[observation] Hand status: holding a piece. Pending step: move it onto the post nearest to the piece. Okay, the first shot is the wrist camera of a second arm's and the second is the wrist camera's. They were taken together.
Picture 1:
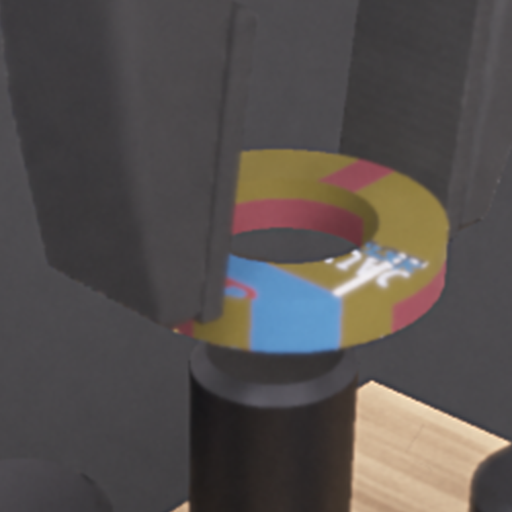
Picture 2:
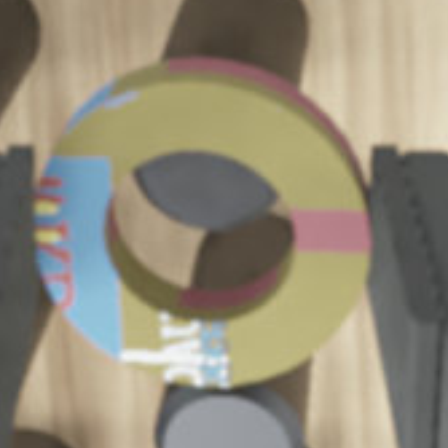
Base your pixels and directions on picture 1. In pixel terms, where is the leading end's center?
(284, 270)
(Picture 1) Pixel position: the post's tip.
(275, 348)
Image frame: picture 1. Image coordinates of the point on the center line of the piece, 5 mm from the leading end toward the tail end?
(286, 220)
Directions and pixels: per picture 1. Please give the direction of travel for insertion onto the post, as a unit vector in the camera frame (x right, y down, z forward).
[-0.09, 0.91, 0.42]
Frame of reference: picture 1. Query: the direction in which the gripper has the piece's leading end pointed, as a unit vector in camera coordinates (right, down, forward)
[-0.08, 0.90, 0.42]
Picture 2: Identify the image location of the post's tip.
(207, 165)
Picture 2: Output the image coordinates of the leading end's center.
(206, 207)
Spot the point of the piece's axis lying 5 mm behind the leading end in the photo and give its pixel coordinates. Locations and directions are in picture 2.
(198, 237)
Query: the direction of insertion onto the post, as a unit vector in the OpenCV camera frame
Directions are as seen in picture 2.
[0.12, -0.29, 0.95]
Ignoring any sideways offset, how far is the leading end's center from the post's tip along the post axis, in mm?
7.7 mm
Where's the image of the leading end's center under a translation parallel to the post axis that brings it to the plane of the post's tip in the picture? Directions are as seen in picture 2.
(216, 166)
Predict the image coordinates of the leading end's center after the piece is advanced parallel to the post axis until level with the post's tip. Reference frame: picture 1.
(282, 344)
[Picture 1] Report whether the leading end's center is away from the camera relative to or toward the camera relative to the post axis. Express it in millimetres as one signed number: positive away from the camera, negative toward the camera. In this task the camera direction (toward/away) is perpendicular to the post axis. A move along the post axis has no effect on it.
0.6
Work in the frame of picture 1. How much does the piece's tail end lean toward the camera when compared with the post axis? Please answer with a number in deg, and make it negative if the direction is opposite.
0
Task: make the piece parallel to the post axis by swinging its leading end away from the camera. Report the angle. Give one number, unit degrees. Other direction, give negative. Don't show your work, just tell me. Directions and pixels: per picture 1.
0
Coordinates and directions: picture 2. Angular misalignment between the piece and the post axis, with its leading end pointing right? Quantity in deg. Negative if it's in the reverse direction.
0
